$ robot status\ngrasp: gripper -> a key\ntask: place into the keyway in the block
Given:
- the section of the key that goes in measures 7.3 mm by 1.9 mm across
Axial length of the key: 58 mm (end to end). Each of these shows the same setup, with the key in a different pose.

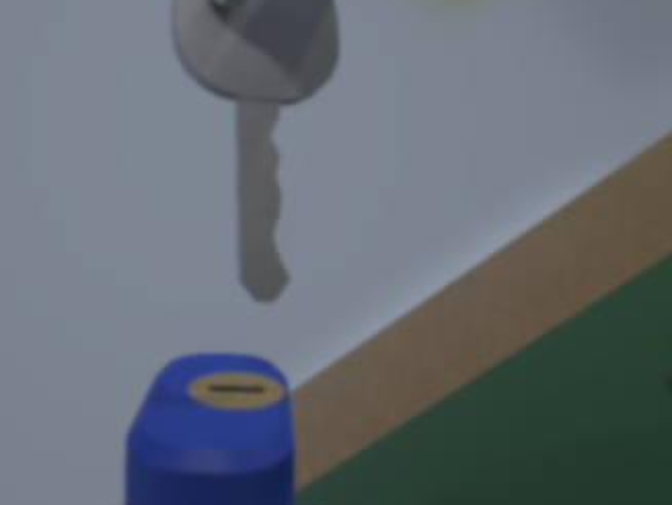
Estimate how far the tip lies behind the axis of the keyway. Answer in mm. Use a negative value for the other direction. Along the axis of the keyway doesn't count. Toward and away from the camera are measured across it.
-0.2
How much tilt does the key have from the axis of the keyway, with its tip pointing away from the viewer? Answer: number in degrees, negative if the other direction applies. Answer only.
-16
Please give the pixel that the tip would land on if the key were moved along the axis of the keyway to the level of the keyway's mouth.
(265, 391)

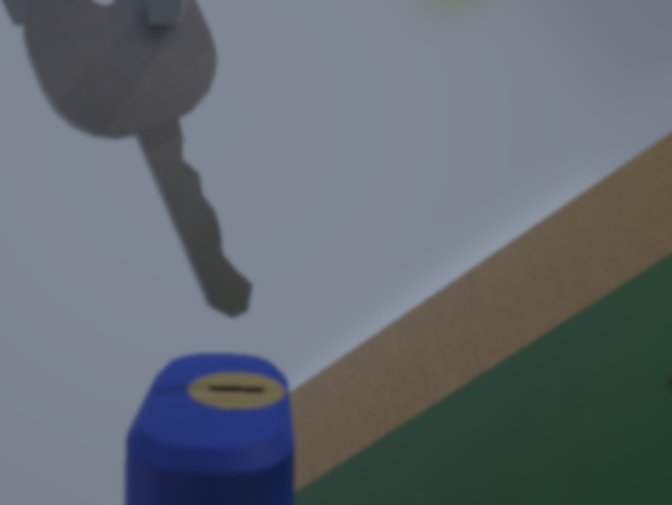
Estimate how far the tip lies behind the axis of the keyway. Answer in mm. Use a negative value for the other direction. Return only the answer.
3.6
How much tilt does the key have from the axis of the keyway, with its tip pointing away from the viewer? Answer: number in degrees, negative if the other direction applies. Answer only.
-3
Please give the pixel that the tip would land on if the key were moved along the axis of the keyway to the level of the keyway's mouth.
(238, 380)

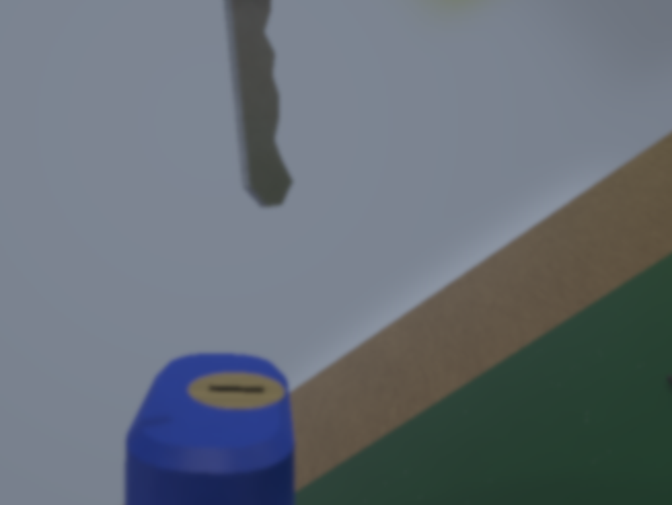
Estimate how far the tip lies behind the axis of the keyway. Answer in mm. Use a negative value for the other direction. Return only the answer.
-2.4
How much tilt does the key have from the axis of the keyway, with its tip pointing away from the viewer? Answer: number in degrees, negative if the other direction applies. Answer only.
0
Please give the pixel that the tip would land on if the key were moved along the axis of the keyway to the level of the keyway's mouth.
(271, 397)

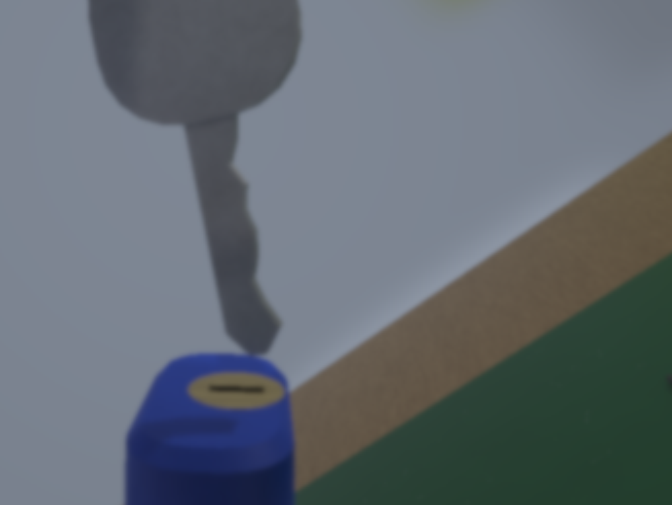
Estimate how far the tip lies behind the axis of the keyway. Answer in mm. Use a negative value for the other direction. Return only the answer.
-8.1
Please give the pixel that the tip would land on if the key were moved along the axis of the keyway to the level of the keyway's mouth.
(260, 414)

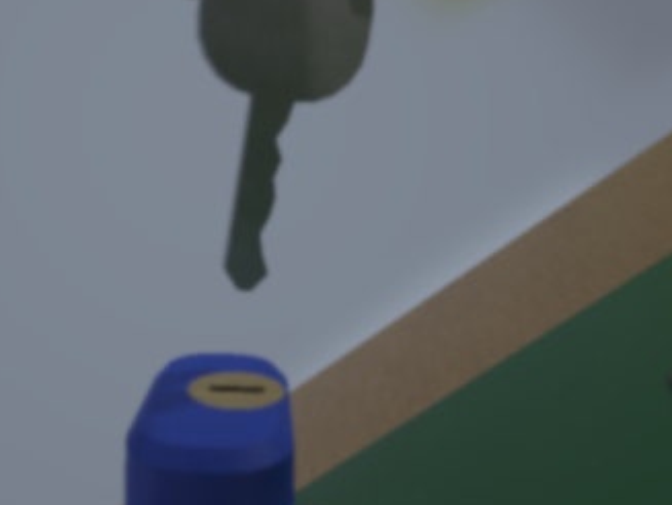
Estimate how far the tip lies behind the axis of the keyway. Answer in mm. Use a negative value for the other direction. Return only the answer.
10.2
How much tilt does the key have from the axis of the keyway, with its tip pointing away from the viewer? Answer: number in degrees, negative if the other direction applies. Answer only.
4
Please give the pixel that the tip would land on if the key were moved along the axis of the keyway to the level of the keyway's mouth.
(242, 364)

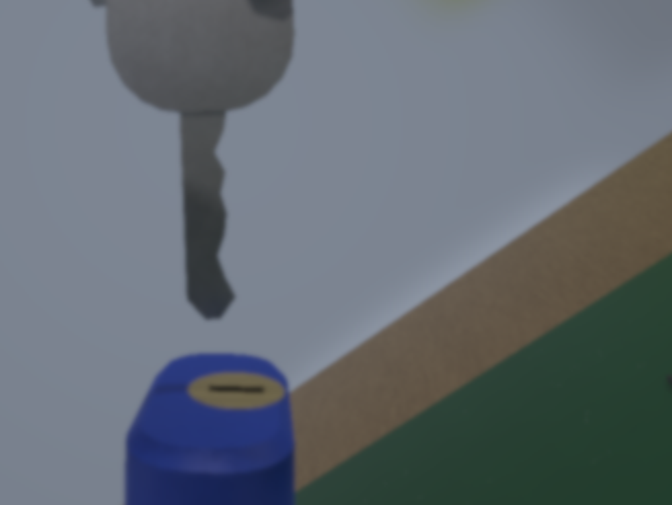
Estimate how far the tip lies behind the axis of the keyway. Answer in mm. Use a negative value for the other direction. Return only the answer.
3.5
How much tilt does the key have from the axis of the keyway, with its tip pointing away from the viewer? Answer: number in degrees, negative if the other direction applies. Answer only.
0
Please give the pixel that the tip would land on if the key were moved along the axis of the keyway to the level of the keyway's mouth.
(212, 380)

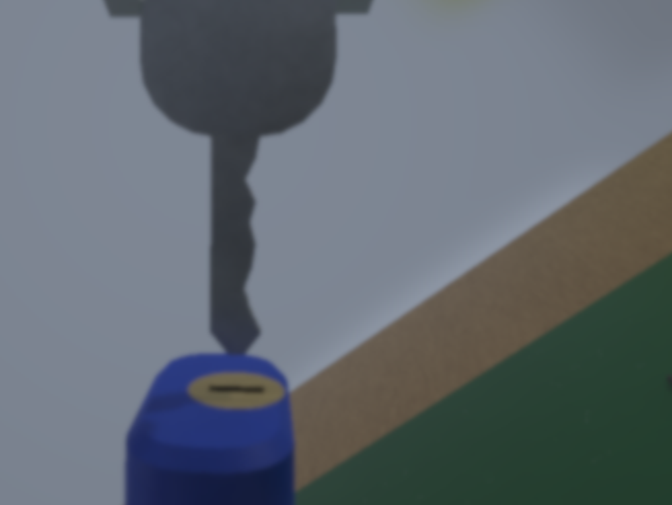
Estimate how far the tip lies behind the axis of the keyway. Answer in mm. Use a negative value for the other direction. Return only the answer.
0.0
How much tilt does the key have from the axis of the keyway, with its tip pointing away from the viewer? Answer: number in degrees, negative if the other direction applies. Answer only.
0
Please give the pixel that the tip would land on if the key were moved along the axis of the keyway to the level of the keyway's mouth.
(236, 389)

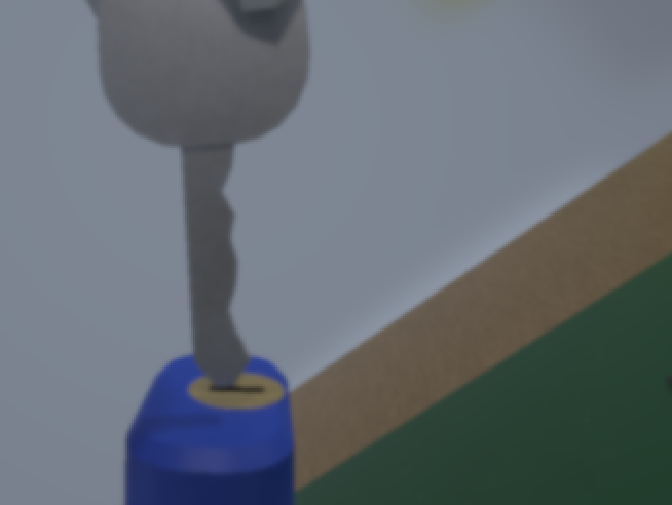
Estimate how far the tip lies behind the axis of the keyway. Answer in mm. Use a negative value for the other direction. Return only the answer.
-8.1
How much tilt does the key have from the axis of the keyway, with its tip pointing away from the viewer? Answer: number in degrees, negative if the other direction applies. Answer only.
-2
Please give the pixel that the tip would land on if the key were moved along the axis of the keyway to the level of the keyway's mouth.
(225, 413)
